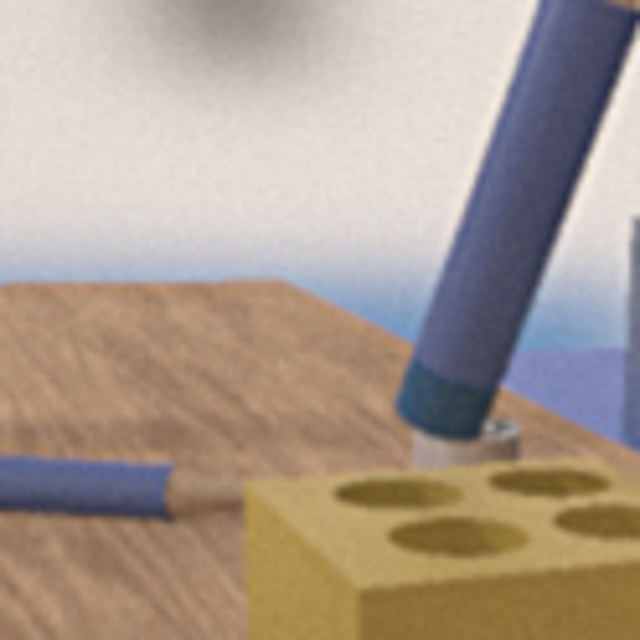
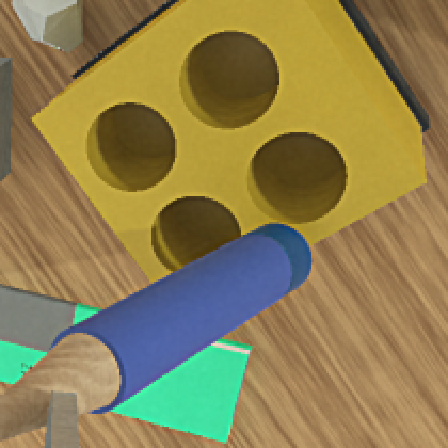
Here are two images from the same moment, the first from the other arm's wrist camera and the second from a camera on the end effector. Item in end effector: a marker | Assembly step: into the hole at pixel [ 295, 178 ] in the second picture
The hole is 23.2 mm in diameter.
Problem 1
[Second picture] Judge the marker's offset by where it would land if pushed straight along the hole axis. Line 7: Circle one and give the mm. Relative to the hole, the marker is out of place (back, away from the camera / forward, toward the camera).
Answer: Back, away from the camera, 17 mm
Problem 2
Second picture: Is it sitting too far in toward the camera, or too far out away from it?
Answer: Too far out away from it
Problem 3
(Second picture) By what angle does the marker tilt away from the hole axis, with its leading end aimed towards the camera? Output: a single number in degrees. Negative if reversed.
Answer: -1
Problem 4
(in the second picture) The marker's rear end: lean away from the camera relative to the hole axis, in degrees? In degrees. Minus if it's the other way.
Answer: -1
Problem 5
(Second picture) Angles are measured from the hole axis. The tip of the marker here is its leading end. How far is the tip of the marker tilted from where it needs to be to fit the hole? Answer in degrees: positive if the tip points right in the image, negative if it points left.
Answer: +21°
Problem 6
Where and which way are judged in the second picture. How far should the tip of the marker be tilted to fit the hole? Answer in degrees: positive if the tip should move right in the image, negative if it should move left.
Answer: -21°
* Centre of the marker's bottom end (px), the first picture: [436, 423]
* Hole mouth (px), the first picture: [399, 493]
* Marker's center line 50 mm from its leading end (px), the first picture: [531, 170]
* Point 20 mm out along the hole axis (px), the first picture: [400, 382]
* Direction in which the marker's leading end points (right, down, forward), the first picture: [-0.36, 0.85, 0.38]
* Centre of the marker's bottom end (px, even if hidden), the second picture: [279, 256]
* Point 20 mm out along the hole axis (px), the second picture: [288, 206]
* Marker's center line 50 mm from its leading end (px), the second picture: [172, 319]
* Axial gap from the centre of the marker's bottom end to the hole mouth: 9 mm
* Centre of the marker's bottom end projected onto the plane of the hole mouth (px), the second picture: [282, 242]
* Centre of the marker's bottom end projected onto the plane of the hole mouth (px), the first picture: [435, 473]
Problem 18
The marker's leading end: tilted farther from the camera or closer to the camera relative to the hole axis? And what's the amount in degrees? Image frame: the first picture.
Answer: Farther, 10 degrees
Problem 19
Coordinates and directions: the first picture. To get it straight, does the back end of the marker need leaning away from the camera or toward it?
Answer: Away from the camera
